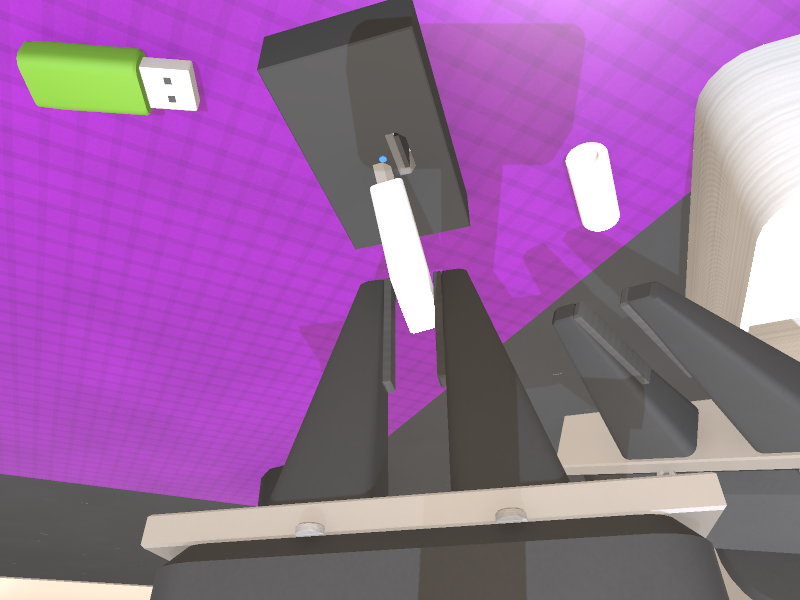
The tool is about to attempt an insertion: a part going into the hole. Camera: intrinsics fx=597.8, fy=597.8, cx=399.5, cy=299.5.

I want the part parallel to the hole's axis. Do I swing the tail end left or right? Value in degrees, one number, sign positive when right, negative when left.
-10
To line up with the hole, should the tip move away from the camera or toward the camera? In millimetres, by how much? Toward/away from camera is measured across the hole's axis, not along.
toward, 7 mm
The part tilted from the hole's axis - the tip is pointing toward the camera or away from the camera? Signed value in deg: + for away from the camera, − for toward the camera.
1
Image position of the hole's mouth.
(401,153)
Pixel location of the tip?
(386,180)
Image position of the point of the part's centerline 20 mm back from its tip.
(400,234)
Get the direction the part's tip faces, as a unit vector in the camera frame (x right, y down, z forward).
[-0.19, -0.80, 0.58]
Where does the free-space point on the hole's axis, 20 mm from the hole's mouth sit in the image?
(402,208)
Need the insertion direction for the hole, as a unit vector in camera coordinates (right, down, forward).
[-0.01, -0.82, 0.58]
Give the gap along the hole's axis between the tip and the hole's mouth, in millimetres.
3 mm
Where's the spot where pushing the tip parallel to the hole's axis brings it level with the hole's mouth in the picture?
(386,173)
